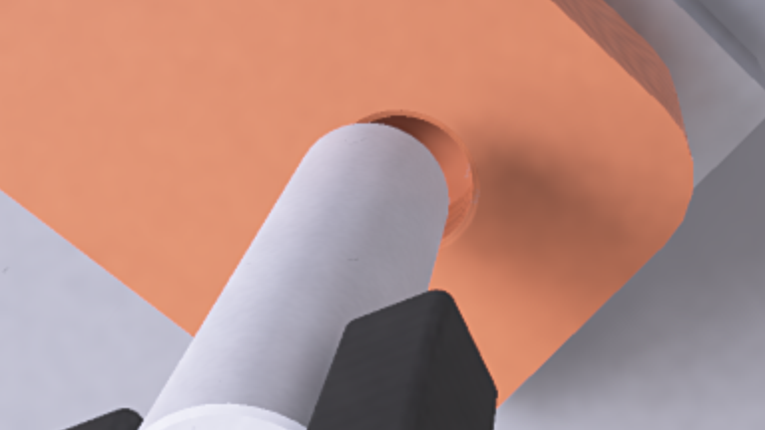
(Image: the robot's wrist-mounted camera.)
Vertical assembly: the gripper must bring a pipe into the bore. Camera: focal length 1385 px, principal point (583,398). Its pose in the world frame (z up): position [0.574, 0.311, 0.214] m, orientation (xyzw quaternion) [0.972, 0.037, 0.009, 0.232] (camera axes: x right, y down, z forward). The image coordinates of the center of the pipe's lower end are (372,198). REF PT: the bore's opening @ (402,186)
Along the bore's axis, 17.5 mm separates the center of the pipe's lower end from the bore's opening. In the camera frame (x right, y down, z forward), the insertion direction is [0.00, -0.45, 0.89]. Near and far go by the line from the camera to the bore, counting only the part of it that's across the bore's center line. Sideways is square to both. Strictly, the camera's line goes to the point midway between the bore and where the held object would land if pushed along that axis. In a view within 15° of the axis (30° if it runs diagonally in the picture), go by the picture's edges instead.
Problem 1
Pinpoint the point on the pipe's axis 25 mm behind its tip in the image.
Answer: (333,289)

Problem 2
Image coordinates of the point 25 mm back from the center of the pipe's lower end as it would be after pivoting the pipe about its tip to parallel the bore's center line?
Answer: (333,289)

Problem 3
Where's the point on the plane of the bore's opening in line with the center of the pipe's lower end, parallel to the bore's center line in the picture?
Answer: (392,149)

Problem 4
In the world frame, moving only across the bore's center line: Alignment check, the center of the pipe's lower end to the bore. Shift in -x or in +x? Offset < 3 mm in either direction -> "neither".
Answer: neither

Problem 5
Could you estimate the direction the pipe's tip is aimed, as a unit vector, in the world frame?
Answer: [0.00, 0.00, -1.00]

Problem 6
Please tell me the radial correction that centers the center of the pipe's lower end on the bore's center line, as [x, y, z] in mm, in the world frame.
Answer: [1.2, -4.4, 0.0]

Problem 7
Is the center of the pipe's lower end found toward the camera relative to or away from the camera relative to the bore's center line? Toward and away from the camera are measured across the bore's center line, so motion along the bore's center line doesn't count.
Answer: Toward

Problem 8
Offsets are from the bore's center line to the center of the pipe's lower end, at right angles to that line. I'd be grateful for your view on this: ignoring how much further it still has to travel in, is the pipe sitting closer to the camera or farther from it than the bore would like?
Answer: closer

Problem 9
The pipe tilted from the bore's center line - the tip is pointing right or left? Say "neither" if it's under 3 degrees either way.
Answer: neither

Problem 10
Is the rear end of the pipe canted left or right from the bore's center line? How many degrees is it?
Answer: 0.0 degrees

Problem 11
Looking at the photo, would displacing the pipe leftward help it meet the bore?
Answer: No

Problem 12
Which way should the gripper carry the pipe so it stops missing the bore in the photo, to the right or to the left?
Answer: It should carry it to the right.

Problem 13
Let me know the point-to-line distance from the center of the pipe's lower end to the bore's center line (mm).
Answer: 4.5
